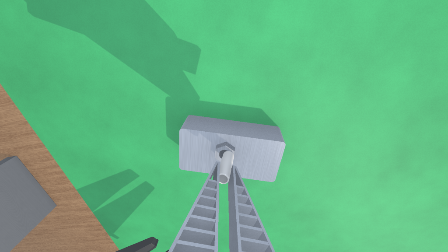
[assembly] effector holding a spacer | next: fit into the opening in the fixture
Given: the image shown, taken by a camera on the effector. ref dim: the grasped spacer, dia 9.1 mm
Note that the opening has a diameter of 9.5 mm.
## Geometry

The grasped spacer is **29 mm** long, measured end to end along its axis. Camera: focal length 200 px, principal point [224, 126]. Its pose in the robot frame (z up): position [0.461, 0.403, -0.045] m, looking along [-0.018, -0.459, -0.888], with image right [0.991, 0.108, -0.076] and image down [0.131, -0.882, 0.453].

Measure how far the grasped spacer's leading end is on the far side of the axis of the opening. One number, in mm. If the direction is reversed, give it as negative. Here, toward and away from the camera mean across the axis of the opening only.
-0.5
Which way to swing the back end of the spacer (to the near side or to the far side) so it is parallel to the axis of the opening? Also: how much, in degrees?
2° to the far side
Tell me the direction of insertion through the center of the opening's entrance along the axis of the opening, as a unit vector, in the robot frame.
[0.00, 0.00, -1.00]
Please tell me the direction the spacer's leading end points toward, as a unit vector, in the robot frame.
[0.09, -0.03, -1.00]
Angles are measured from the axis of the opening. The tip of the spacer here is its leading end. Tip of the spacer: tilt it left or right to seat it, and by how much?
Left by 5°
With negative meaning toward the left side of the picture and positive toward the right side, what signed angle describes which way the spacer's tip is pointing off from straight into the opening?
+5°
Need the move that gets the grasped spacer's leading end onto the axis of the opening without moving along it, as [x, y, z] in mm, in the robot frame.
[-3.4, -0.5, 0.0]
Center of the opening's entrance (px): [224, 154]
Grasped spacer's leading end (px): [228, 155]
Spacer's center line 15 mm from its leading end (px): [225, 166]
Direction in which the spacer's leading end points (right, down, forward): [0.16, -0.42, 0.89]
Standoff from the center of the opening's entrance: 1.5 mm
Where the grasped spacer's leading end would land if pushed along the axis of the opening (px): [228, 154]
